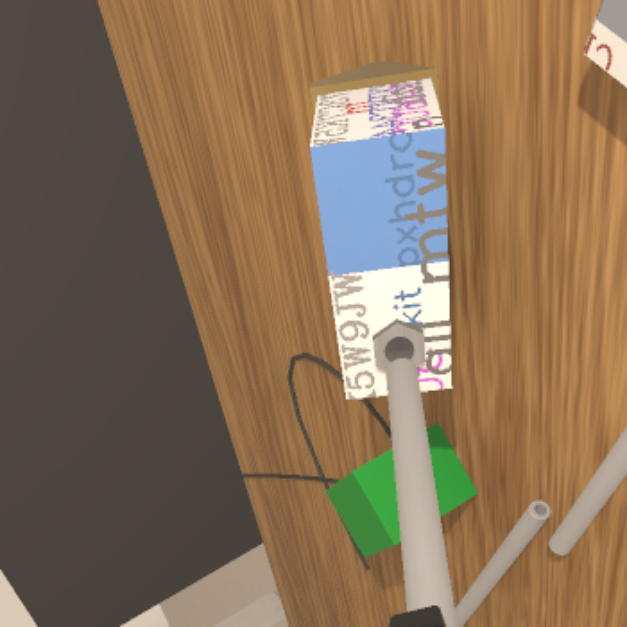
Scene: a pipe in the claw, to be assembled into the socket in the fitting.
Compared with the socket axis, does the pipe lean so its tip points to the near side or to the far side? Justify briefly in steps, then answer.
If it were straight, the pipe would be seen about 29° from end-on
It's seen about 26° from end-on
Its tail end leans 29 - 26 = 3° to the near side, so its tip points to the far side
So: Far side
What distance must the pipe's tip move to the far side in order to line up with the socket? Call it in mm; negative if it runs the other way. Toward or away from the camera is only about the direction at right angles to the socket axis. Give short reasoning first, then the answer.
Tip at (401,373), socket at (399,350)
Gap along the axis ≈ 25.9 mm
Pushed straight in, it lands at (398,327)
Its miss has a component of 23.6 px to the near side
Scale that way ≈ 3.24 px/mm
Offset = 23.6 / 3.24 = 7.3 mm
So: 7.3
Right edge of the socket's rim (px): (414,349)
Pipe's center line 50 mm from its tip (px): (414,480)
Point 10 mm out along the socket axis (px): (400,368)
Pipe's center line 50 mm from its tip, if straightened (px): (410,491)
